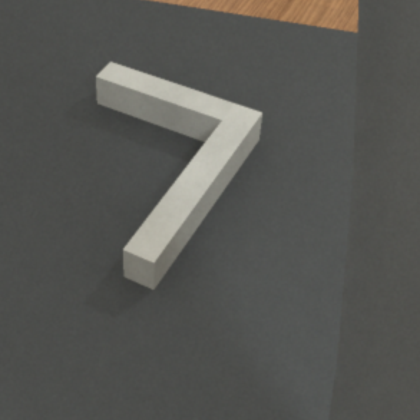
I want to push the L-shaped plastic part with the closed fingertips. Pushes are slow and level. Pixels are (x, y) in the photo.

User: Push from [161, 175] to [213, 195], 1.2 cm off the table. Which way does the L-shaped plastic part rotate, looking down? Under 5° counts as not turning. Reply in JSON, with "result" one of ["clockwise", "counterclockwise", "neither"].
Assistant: {"result": "counterclockwise"}
